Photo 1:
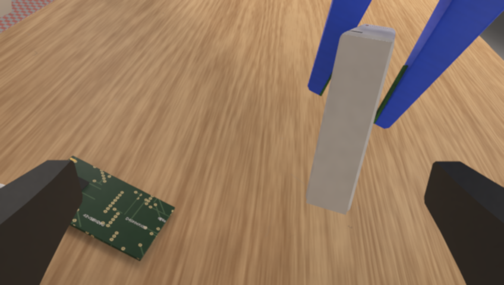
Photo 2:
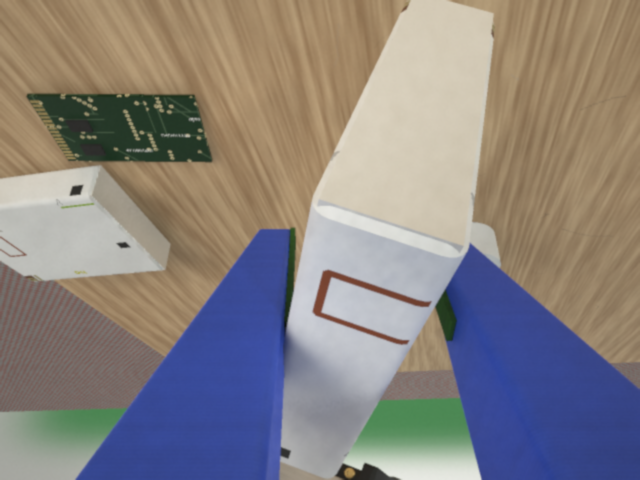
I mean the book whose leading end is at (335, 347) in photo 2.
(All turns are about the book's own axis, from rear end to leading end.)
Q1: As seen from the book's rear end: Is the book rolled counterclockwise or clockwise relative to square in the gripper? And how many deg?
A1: 17.5° clockwise
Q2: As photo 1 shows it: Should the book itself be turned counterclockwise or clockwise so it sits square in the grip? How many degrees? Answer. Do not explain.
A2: 17.5° clockwise
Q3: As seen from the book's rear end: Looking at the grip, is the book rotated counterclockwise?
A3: No
